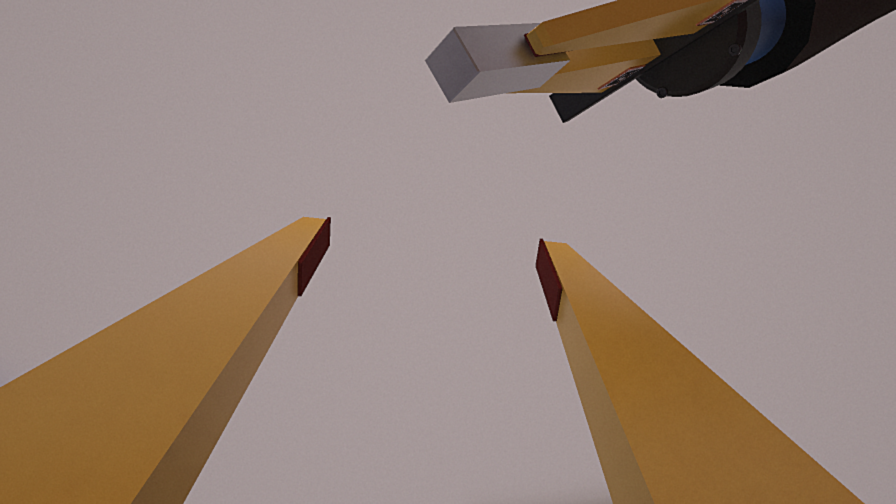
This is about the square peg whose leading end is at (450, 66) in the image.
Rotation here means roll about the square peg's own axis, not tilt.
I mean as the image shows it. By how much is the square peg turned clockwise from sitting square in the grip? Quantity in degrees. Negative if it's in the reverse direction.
-5
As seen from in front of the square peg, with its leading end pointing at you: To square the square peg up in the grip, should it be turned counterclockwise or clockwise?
Clockwise
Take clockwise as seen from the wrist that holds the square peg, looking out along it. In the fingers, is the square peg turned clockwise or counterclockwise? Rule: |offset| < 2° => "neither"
Clockwise
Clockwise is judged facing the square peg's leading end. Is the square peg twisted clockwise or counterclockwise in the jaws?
Counterclockwise
